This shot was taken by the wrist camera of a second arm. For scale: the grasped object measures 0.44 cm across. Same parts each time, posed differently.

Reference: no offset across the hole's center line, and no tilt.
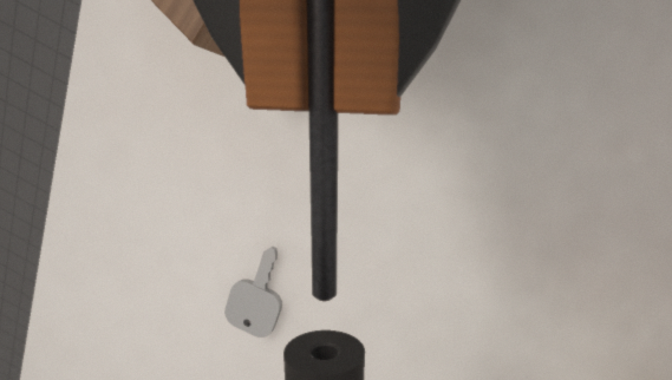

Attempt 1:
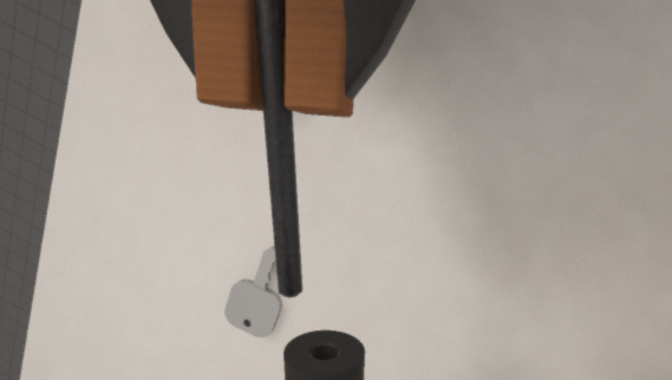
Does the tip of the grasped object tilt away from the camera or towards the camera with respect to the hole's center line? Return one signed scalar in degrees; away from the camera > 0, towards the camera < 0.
-2

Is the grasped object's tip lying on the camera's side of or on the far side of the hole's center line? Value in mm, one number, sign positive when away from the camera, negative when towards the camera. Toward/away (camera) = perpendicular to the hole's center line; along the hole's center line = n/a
2

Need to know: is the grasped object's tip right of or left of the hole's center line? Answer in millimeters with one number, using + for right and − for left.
-6

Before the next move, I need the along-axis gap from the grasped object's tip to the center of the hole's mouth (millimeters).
11 mm

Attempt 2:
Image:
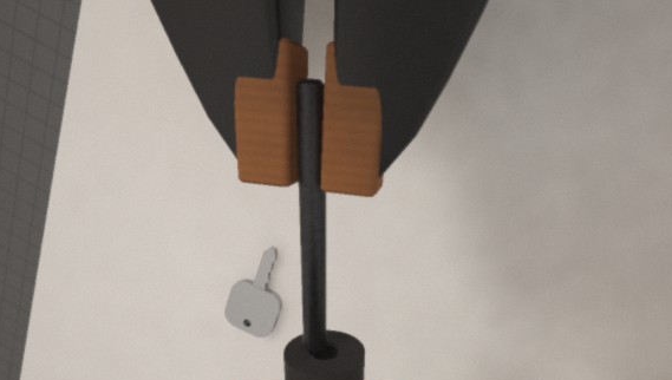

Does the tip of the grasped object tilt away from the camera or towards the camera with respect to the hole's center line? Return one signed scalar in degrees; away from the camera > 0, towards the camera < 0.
0

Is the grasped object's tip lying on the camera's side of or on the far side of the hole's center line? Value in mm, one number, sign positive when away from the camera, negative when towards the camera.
1

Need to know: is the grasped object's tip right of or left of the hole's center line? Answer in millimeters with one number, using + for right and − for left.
-2

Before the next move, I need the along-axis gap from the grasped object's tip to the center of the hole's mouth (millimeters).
0 mm

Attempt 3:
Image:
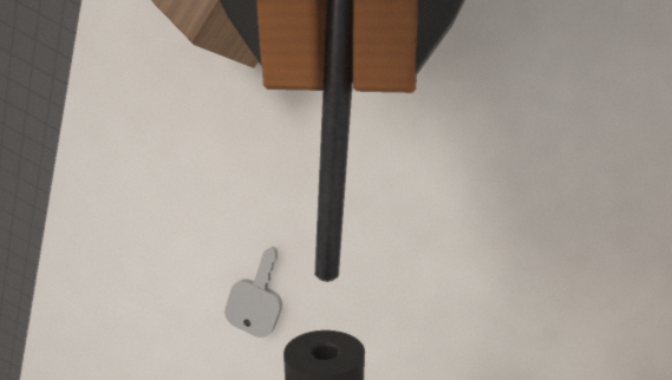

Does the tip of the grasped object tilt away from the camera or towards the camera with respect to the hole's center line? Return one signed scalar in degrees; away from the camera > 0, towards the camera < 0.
-1

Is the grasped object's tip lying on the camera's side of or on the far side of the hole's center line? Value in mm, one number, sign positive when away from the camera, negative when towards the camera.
1

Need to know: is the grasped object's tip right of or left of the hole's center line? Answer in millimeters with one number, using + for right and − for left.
0

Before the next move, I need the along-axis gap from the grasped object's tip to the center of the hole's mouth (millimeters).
14 mm

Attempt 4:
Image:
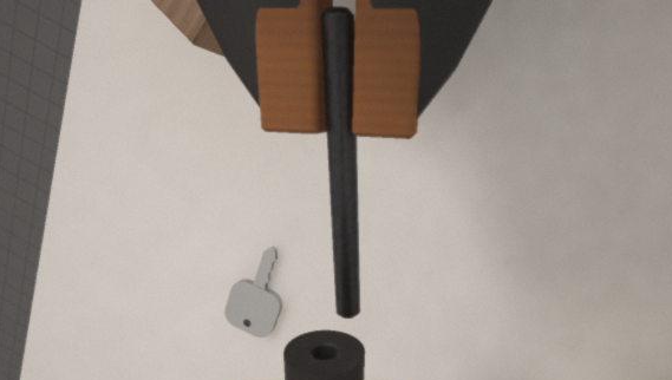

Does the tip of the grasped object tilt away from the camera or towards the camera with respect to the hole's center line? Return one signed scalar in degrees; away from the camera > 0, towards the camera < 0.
2

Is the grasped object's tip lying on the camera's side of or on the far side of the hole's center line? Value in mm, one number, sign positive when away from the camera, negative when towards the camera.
-1

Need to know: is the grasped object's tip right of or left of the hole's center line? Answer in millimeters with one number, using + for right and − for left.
4

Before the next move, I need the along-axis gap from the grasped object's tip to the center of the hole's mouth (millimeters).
8 mm

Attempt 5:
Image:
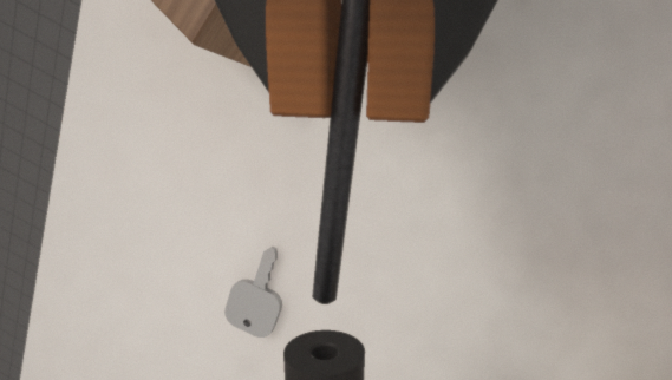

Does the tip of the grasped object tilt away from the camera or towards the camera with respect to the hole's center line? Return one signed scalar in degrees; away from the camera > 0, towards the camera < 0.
2

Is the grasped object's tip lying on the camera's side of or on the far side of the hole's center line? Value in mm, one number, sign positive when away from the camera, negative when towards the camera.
0

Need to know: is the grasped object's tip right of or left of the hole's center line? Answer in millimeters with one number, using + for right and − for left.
0

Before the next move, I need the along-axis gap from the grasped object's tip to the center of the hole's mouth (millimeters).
11 mm

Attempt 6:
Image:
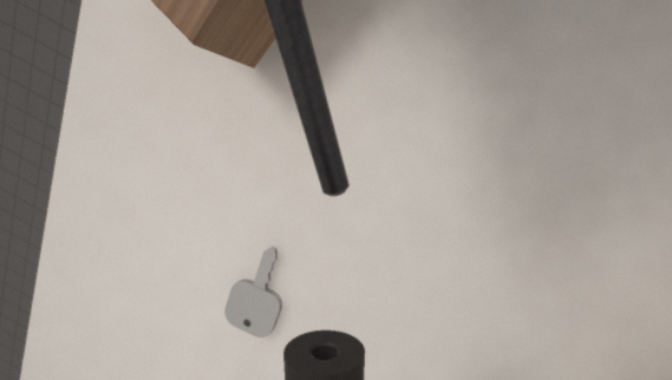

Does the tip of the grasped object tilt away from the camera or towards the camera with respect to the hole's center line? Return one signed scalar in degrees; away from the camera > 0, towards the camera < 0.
11

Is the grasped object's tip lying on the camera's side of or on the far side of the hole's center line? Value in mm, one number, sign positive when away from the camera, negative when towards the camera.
0

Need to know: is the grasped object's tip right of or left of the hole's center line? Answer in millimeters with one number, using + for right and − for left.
2

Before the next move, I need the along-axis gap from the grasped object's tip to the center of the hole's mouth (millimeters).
30 mm

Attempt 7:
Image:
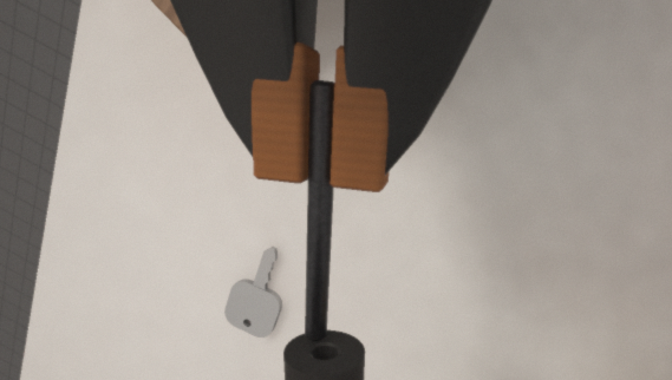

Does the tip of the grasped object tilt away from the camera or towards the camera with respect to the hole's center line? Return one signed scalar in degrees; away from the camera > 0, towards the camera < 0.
1

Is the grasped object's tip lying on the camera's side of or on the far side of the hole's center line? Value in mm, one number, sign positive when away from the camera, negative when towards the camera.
5

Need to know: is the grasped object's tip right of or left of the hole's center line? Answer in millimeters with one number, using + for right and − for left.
-2

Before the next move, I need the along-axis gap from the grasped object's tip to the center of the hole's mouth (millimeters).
0 mm
